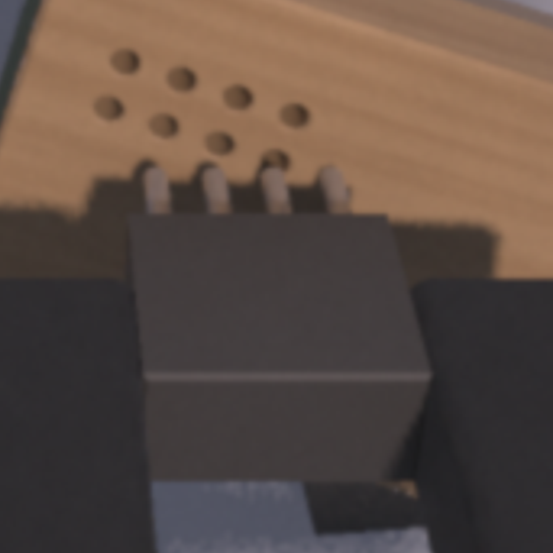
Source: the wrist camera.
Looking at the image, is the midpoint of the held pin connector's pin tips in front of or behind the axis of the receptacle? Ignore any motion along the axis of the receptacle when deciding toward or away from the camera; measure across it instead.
Behind

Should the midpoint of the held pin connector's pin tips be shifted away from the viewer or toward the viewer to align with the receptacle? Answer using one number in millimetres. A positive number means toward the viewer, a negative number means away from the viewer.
7.2

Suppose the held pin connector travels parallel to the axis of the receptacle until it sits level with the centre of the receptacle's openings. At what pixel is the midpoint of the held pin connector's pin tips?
(242, 188)

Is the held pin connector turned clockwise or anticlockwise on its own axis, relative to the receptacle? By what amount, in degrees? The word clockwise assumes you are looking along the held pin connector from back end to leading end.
14.7° anticlockwise

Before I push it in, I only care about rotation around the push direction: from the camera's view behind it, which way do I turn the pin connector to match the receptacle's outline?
Clockwise

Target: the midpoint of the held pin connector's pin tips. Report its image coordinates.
(241, 199)

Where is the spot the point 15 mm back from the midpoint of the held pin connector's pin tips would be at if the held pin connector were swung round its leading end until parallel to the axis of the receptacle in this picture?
(231, 308)

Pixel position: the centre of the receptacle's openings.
(200, 114)

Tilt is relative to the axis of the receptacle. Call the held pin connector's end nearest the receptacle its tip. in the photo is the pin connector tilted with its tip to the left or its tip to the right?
left

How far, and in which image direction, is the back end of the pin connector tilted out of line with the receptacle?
9.6° to the right

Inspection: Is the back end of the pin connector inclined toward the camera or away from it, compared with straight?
The back end is inclined 2.8° away from the camera.

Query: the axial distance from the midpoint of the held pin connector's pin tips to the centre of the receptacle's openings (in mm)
1.7

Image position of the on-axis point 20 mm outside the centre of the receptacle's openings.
(181, 255)

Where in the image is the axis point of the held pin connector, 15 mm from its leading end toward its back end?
(262, 318)

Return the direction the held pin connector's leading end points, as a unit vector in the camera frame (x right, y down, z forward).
[0.00, -0.51, 0.86]

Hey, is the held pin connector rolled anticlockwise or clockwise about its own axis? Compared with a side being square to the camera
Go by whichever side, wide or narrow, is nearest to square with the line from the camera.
Clockwise
